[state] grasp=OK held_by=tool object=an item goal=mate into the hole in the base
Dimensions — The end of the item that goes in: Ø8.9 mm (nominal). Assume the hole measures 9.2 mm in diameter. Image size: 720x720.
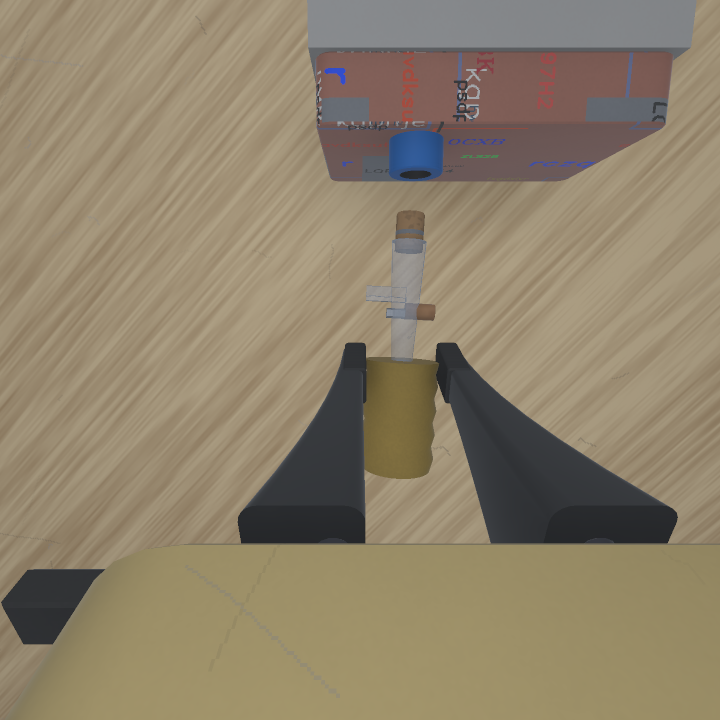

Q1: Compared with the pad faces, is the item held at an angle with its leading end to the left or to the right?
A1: right
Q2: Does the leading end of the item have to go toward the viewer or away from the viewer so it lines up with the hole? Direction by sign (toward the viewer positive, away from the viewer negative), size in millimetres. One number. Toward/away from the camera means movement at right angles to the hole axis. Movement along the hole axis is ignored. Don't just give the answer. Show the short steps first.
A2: Leading end at [410, 213], hole at [415, 174]
Gap along the axis ≈ 11.1 mm
Pushed straight in, it lands at [411, 176]
Its miss has a component of 2.0 px away from the viewer
Scale that way ≈ 0.86 px/mm
Offset = 2.0 / 0.86 = 2.3 mm
Answer: 2.3
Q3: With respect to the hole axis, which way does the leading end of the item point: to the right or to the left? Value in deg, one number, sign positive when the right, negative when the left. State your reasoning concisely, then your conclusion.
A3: Leading end at [410, 213]
50 mm back along its center line: [401, 370]
If it were straight, that would be at [407, 368]
The difference has a component of 6.3 px to the left
At about 3.02 px/mm, that's 6.3 / 3.02 = 2.1 mm
Its tail end leans asin(2.1 / 50) = 2° that way, so its leading end points to the right
Answer: 2
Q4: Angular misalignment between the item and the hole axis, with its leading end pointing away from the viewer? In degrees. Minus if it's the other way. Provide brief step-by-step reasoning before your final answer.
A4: Leading end at [410, 213]
50 mm back along its center line: [401, 370]
If it were straight, that would be at [407, 368]
The difference has a component of 2.5 px toward the viewer
At about 0.57 px/mm, that's 2.5 / 0.57 = 4.4 mm
Its tail end leans asin(4.4 / 50) = 5° that way, so its leading end points away from the viewer
Answer: 5
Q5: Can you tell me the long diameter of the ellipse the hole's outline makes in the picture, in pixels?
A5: 30
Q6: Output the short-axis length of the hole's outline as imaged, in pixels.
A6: 8
